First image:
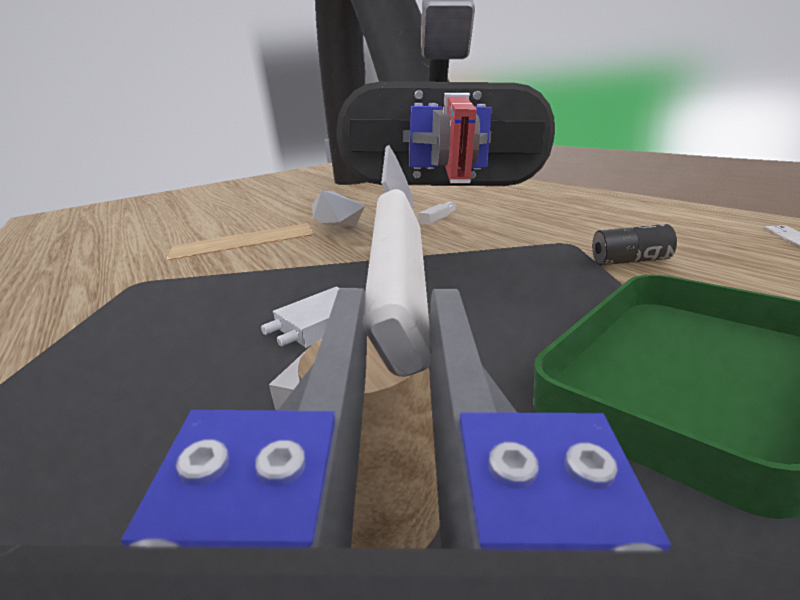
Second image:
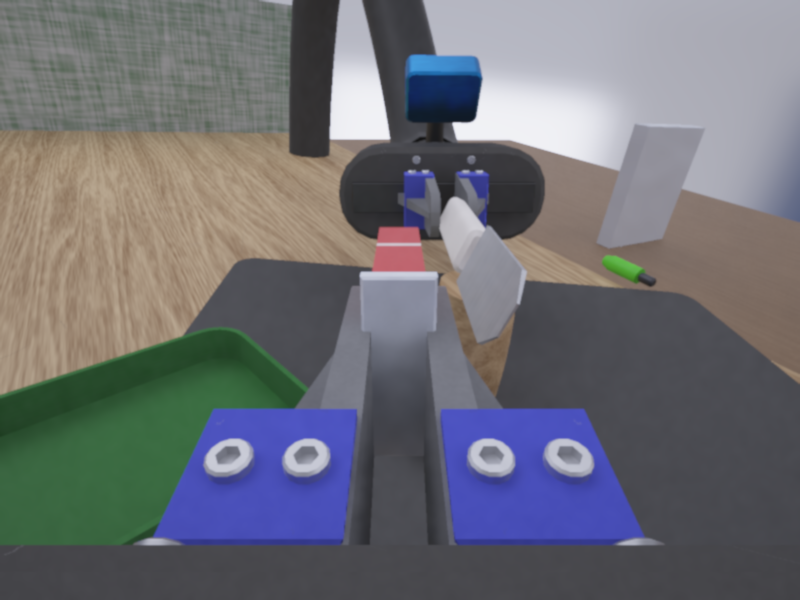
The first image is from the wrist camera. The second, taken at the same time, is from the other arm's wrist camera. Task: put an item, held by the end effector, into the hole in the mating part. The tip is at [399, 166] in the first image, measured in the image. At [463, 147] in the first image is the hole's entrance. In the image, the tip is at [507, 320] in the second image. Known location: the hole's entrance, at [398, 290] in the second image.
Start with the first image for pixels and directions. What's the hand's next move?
Roll the item 25.4 degrees clockwise, as seen from its tail end. Move the item 28.0 mm to the right and 8.3 mm toward the top of the picture. Then push it straight in.
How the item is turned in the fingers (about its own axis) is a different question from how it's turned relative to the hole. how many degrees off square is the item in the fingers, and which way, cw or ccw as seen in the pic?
25.4° ccw
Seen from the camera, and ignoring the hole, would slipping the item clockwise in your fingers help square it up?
Yes
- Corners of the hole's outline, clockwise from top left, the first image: [461, 116], [469, 116], [464, 176], [457, 176]
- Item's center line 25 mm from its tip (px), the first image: [399, 183]
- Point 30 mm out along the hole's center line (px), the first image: [472, 165]
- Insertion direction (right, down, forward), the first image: [0.00, -0.52, 0.86]
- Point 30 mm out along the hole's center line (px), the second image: [398, 255]
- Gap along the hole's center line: 0.8 mm
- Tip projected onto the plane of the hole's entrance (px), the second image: [508, 321]
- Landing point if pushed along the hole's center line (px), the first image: [399, 166]
